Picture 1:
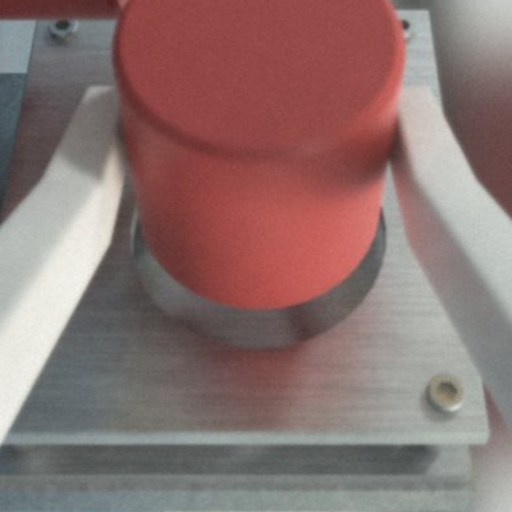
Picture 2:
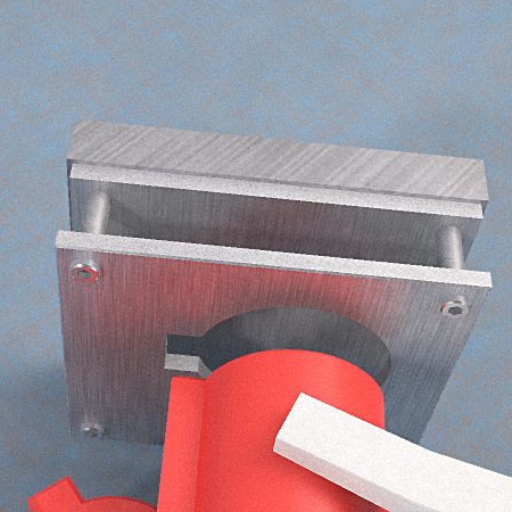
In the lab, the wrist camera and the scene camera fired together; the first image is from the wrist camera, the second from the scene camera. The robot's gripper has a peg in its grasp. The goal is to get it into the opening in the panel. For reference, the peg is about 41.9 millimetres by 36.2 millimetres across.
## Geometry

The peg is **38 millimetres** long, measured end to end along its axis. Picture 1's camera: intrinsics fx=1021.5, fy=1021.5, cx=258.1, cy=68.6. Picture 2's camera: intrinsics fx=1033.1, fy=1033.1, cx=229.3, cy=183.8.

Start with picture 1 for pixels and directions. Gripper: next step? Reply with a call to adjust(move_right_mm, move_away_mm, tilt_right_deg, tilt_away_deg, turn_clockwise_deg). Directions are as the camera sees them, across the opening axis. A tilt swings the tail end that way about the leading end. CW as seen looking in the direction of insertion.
adjust(0.0, 0.0, 0, 0, 0)
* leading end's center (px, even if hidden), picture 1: (258, 202)
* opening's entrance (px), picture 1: (258, 227)
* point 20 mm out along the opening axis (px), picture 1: (258, 154)
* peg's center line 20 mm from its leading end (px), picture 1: (258, 124)
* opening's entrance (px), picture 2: (292, 363)
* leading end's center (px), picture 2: (291, 395)
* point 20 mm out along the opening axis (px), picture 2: (289, 454)
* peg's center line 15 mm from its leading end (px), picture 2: (289, 465)
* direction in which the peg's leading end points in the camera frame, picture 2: [0.06, -0.75, 0.66]
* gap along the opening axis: 7.4 mm
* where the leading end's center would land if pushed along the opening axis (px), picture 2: (292, 363)
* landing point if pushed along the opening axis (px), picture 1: (258, 228)
